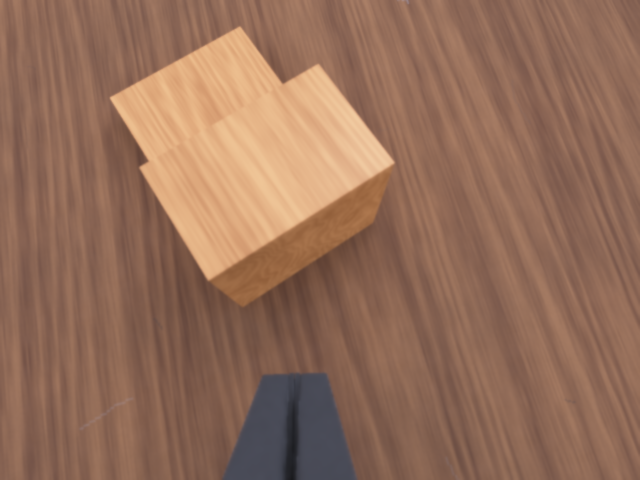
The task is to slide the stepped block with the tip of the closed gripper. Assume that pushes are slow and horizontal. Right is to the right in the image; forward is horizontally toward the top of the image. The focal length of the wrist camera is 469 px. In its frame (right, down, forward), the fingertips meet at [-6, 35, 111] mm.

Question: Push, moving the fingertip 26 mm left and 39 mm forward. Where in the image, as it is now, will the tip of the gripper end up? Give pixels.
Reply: [199, 231]

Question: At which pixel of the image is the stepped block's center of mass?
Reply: [258, 177]

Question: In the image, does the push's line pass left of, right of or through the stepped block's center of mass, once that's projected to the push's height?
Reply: Left of it

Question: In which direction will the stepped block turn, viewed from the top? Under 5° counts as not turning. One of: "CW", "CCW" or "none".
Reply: CW

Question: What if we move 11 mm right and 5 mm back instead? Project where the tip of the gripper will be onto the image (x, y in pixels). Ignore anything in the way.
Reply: [343, 411]

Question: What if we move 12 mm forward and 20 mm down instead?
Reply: [300, 342]
